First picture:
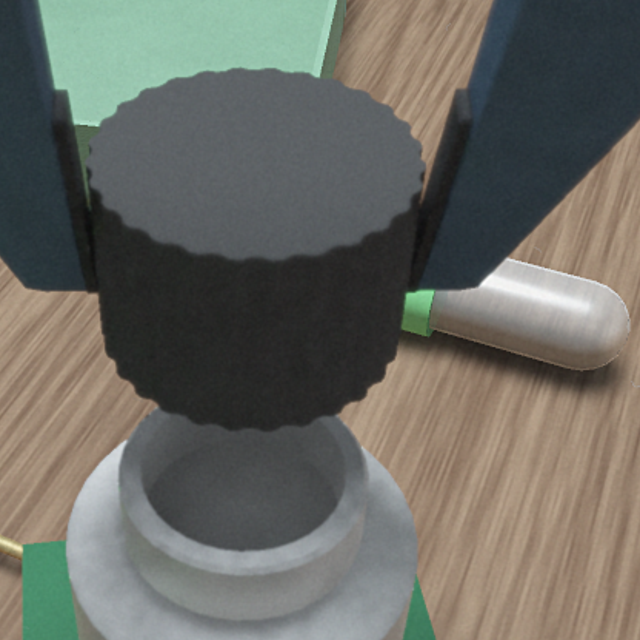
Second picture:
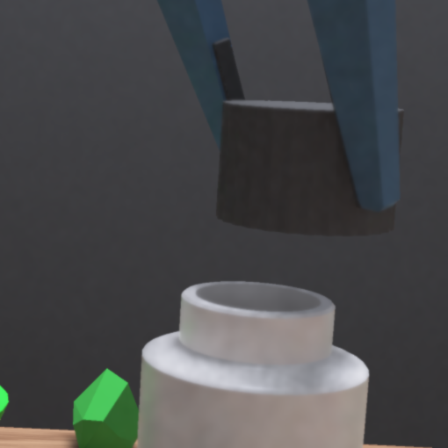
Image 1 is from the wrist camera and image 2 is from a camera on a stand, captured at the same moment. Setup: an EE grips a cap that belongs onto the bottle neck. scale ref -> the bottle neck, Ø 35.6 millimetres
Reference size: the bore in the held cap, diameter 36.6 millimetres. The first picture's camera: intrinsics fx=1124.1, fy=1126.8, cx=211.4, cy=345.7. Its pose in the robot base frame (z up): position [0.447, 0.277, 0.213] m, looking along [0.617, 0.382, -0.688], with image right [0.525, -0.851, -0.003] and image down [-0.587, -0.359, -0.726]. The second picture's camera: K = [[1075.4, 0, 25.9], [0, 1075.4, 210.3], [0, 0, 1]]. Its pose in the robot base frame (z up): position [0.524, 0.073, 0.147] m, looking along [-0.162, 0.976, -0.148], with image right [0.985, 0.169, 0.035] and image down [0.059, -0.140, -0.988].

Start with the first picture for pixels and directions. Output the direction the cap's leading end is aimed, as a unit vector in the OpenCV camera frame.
[0.00, 0.73, 0.69]
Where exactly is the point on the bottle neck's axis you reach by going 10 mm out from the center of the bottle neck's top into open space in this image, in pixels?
[244, 419]
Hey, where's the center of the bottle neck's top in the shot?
[243, 467]
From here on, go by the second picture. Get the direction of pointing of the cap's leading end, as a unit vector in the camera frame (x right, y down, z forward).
[-0.04, 0.99, 0.15]
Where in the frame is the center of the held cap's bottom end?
[303, 221]
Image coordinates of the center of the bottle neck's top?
[257, 297]
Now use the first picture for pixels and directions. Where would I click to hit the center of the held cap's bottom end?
[250, 321]
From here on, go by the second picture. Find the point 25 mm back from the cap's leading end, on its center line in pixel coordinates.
[311, 115]
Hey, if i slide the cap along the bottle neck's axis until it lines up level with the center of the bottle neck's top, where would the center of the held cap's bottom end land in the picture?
[297, 295]
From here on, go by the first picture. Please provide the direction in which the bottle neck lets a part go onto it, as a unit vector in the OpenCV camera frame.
[0.00, 0.73, 0.69]
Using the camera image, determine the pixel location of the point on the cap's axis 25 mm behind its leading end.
[254, 169]
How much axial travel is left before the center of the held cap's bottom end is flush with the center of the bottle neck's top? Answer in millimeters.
18.0 mm
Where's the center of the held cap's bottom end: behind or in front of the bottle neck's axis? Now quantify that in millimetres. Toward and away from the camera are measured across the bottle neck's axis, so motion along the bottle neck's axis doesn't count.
behind, 10.8 mm
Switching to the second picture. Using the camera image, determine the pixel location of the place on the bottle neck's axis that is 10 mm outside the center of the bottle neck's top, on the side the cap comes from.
[260, 255]
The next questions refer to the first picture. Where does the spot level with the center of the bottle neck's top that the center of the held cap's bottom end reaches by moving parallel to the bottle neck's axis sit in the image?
[247, 411]
